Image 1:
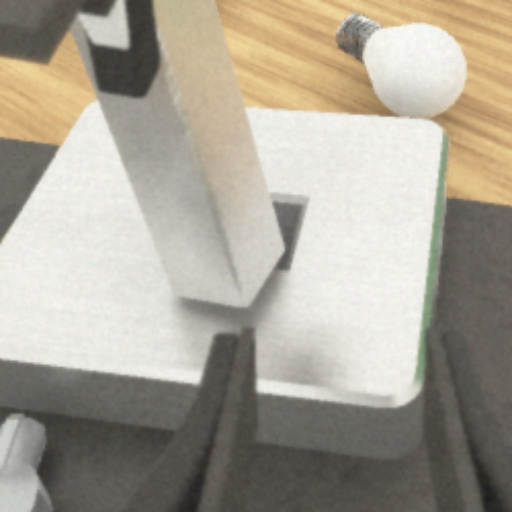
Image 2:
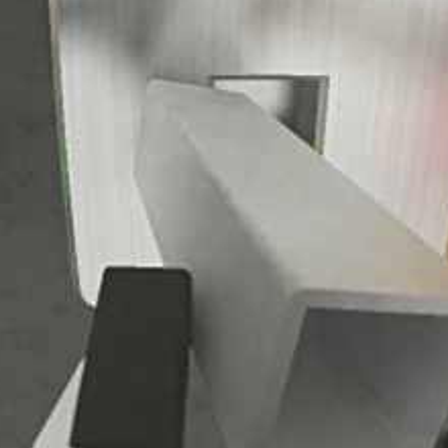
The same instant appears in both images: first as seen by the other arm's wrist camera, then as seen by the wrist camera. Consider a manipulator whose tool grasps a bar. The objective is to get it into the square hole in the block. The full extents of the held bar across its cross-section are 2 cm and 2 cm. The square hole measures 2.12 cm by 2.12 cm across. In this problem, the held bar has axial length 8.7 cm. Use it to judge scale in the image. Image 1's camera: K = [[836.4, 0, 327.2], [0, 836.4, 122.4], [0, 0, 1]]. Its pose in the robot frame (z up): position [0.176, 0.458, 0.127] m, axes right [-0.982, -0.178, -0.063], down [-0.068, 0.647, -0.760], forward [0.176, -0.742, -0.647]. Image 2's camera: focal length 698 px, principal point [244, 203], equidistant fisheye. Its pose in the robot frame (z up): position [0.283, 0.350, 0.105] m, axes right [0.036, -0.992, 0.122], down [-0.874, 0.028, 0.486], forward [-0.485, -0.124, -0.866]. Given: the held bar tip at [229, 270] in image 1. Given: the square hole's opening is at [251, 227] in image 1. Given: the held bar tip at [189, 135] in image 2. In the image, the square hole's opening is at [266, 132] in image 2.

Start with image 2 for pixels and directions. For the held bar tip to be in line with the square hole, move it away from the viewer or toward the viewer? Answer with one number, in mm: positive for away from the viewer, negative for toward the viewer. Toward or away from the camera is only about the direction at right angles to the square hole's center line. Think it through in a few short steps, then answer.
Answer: Image 2: tip at [189, 135], square hole at [266, 132]
Image 1: tip at [229, 270], square hole at [251, 227]
Let g be the gap along the axis, d the offset away from image 2's camera, and s the offset to the right in image 2
s ≈ -14.9 mm
In image 2 it looks -4.8 mm out along the axis: 0.42 g + 0.9 d + 0.11 s = -4.8
In image 1 it looks -8.5 mm out along the axis: 0.69 g - 0.09 d + 0.72 s = -8.5
Solving: g = 2.6 mm, d = -4.7 mm
=> 4.7

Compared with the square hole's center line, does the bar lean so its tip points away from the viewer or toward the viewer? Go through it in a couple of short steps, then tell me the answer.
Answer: If it were straight, the bar would be seen about 24° from end-on
It's seen about 18° from end-on
Its tail end leans 24 - 18 = 6° toward the viewer, so its tip points away from the viewer
=> Away

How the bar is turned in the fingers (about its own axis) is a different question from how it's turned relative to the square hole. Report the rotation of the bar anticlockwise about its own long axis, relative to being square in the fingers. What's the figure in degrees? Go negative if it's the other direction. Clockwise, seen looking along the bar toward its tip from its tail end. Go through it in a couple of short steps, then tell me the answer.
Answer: Across its tip, its midline runs from [139, 128] to [238, 142]
Square in the fingers, that would run from [139, 137] to [239, 134]
So it's rolled about 10° clockwise
=> -10

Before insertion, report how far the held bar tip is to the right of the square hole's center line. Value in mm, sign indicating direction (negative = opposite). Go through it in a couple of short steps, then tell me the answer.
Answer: Tip at [189, 135], square hole at [266, 132]
Gap along the axis ≈ 2.7 mm
Pushed straight in, it lands at [189, 130]
Its miss has a component of 74.5 px to the left
Scale that way ≈ 4.99 px/mm
Offset = 74.5 / 4.99 = 14.9 mm
=> -14.9

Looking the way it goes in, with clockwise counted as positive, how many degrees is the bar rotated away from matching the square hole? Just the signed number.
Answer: +12

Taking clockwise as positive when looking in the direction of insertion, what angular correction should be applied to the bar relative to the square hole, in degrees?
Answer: -12°
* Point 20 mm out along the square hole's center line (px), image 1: [240, 167]
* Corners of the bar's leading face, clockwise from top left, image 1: [213, 236], [287, 246], [247, 308], [169, 294]
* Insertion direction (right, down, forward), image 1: [0.06, 0.76, 0.65]
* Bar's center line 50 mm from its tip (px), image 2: [257, 232]
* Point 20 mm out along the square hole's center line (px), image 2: [283, 176]
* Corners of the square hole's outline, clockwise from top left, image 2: [215, 82], [321, 82], [313, 177], [213, 180]
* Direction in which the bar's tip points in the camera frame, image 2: [-0.25, -0.34, 0.91]
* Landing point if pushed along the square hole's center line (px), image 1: [231, 277]

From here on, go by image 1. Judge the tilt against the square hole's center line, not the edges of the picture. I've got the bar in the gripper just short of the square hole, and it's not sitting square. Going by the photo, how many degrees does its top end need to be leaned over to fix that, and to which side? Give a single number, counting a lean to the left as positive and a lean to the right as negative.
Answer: -5°

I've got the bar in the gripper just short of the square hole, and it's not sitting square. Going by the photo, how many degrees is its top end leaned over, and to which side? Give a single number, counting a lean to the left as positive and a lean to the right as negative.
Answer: 5°
